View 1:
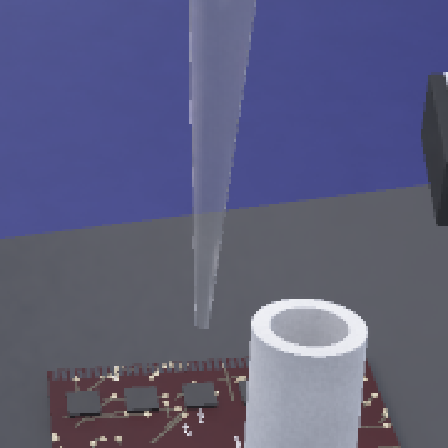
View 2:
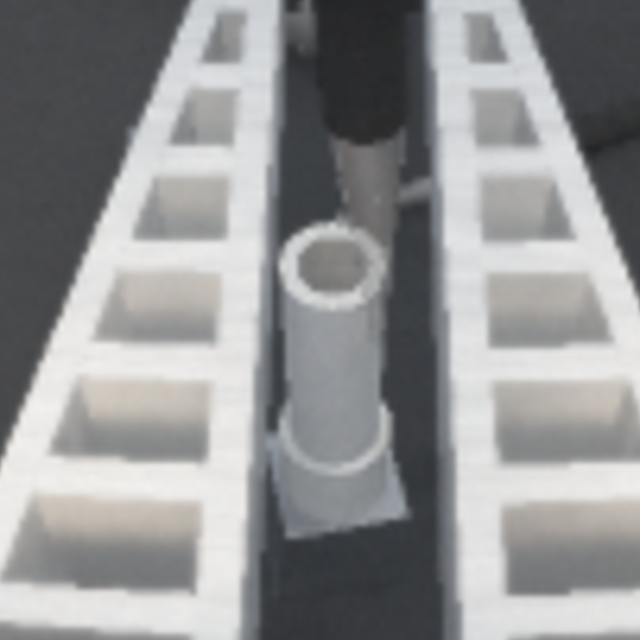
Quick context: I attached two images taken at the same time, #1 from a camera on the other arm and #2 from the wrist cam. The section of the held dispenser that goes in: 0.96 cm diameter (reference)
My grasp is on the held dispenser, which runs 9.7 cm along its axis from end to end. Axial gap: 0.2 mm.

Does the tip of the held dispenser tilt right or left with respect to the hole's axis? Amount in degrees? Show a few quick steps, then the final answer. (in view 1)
Tip at x=201, y=325
30 mm back along its center line: x=214, y=126
If it were straight, that would be at x=211, y=129
The difference has a component of 2.8 px right
At about 7.36 px/mm, that's 2.8 / 7.36 = 0.4 mm
Its rear end leans asin(0.4 / 30) = 1° that way, so its tip points left
Final answer: Left, 1 degree
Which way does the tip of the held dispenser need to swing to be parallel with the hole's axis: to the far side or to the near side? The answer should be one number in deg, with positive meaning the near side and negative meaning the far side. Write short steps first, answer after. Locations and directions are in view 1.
Tip at x=201, y=325
30 mm back along its center line: x=214, y=126
If it were straight, that would be at x=211, y=129
The difference has a component of 3.4 px to the far side
At about 2.74 px/mm, that's 3.4 / 2.74 = 1.2 mm
Its rear end leans asin(1.2 / 30) = 2° that way, so its tip points to the near side
Final answer: -2
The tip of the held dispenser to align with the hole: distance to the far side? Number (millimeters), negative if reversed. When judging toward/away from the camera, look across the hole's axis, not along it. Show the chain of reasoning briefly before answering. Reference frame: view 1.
View 1: tip at x=201, y=325, hole at x=309, y=326
View 2: tip at x=377, y=339, hole at x=332, y=265
Let g be the gap along the axis, d the offset away from view 1's camera, and s the offset to the right in view 1
s ≈ -15.4 mm
In view 1 it looks -1.3 mm out along the axis: 0.87 g + 0.49 d + 0.02 s = -1.3
In view 2 it looks 6.6 mm across the axis (right is positive): -0.96 d - 0.29 s = 6.6
Solving: g = 0.1 mm, d = -2.2 mm
Final answer: 2.2
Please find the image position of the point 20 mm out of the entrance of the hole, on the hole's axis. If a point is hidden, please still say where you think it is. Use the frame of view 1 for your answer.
x=319, y=199
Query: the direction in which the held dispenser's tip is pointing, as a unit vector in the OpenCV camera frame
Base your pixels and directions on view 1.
[-0.05, 0.95, 0.30]
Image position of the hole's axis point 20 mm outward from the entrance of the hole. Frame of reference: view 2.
x=331, y=187
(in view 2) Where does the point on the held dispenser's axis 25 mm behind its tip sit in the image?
x=372, y=243
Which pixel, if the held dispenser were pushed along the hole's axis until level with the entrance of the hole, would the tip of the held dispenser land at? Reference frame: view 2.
x=377, y=340
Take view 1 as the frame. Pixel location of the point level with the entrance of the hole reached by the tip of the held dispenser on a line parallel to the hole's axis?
x=201, y=326
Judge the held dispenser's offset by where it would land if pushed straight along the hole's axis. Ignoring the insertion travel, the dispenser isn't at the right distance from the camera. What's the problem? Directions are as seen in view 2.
It's too close to the camera.
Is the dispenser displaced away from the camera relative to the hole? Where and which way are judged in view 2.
No
